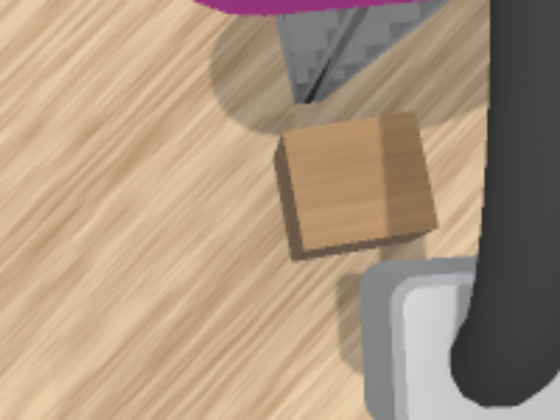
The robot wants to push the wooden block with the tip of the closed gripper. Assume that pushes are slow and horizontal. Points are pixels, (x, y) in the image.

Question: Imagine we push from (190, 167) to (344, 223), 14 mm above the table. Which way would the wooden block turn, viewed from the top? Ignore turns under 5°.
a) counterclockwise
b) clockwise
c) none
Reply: a
